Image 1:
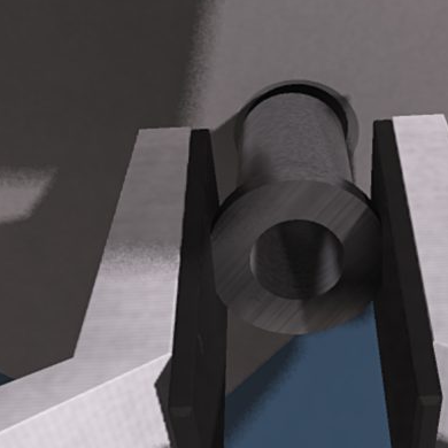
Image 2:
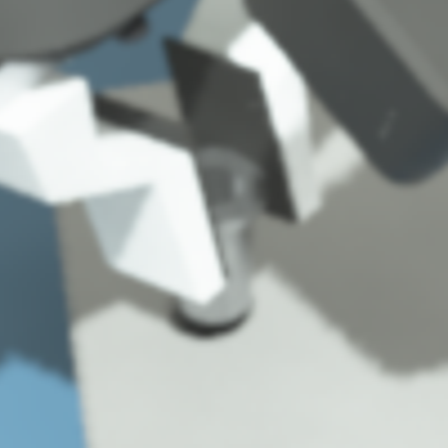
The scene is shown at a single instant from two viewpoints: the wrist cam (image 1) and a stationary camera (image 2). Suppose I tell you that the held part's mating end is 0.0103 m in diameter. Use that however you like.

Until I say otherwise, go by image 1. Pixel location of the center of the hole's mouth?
(296, 134)
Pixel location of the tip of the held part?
(291, 141)
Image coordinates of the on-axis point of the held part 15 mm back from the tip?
(295, 217)
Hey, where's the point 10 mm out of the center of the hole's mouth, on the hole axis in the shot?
(300, 193)
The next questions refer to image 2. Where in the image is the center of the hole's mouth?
(209, 308)
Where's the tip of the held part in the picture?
(214, 294)
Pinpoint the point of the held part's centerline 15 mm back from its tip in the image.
(214, 219)
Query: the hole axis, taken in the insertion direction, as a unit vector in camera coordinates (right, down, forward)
[0.02, 0.69, 0.73]
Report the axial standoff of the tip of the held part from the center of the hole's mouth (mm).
2.7
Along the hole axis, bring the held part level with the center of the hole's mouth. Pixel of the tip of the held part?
(216, 309)
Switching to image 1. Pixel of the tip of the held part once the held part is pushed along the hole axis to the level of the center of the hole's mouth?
(291, 127)
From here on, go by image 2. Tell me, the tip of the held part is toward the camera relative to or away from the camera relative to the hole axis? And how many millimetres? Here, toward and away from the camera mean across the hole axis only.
0.3 mm toward
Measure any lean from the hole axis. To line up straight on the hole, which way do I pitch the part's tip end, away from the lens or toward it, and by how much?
Toward the lens, 6°
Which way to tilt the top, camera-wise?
Away from the camera.
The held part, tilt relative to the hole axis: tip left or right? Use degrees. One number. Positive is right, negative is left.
-6
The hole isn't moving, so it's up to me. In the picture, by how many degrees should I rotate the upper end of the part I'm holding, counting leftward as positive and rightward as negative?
6°
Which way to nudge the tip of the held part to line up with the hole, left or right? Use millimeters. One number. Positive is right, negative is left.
-1.0
